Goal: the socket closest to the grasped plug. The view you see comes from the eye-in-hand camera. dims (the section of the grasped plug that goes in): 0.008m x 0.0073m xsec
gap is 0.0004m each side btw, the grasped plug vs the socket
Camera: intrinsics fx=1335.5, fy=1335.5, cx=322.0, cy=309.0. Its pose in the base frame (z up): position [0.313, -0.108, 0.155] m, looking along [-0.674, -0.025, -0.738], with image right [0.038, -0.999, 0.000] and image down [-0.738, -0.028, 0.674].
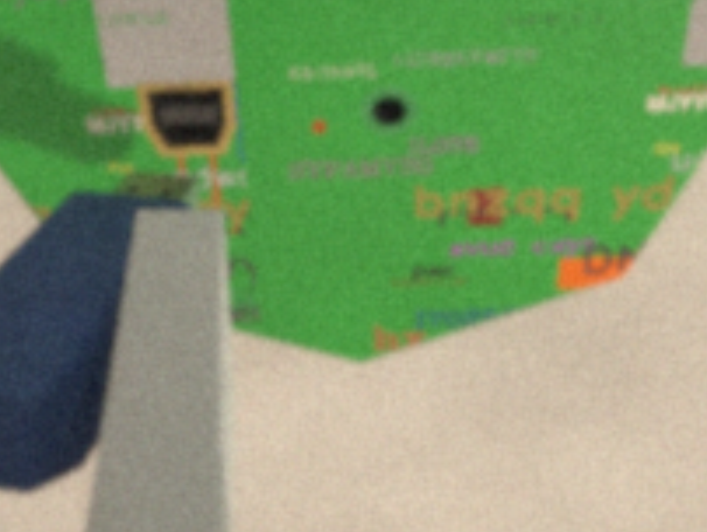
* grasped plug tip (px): [166, 203]
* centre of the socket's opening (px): [188, 118]
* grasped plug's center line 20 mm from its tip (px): [107, 275]
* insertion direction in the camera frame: [0.00, -0.67, 0.74]
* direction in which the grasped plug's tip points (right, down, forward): [0.19, -0.43, 0.89]
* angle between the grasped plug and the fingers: 20 deg
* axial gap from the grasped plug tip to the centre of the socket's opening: 10.0 mm
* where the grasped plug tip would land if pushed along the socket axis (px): [173, 151]
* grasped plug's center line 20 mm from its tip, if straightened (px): [149, 325]
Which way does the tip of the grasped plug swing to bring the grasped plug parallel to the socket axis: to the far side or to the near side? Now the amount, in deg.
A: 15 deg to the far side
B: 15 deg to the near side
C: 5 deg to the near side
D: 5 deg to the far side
B
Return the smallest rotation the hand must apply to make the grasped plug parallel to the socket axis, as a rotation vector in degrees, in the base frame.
[11, -16, 0]
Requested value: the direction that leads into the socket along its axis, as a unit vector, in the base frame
[0.00, 0.00, -1.00]
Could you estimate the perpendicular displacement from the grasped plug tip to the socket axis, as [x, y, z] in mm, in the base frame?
[4.7, -1.9, 0.0]
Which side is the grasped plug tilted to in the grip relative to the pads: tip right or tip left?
right
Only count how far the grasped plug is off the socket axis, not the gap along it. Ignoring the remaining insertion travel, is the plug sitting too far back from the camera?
Yes.
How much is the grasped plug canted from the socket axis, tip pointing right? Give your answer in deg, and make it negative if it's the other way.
13
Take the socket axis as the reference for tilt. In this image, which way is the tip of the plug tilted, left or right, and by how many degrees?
Right, 13 degrees
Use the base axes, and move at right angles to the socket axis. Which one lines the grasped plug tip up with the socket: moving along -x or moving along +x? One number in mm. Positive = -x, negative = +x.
-4.7
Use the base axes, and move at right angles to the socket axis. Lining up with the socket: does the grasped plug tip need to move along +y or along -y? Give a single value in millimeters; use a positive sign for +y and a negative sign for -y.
-1.9
